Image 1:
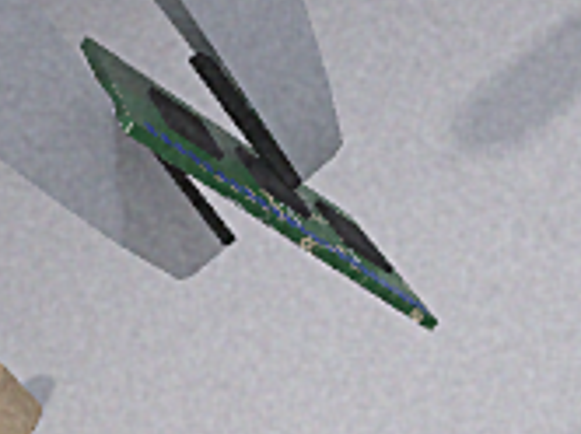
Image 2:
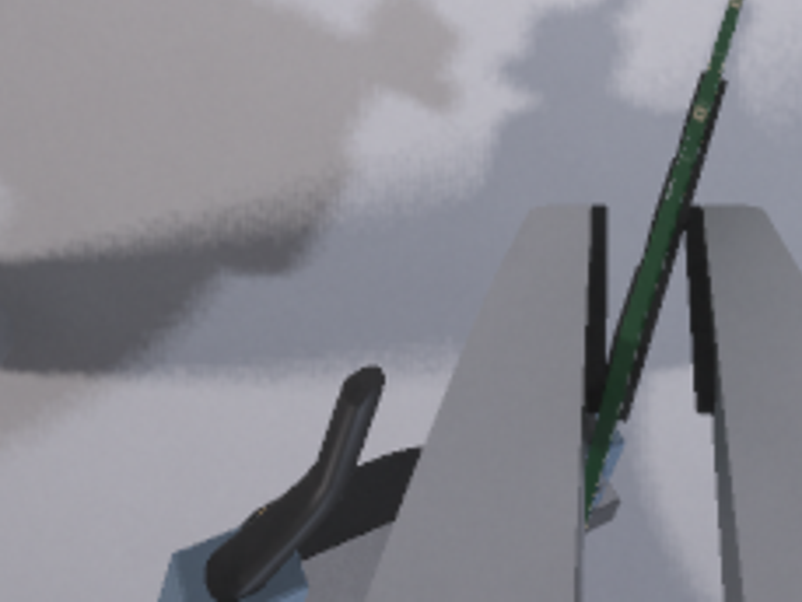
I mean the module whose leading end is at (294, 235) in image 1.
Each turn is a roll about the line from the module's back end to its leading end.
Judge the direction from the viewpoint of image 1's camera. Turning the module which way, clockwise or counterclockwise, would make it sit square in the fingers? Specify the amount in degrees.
18 degrees clockwise
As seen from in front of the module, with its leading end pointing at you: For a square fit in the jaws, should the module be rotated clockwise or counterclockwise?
clockwise
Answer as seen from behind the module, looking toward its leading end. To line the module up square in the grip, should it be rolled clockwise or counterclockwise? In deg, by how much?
18 degrees counterclockwise
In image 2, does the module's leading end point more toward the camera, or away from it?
away
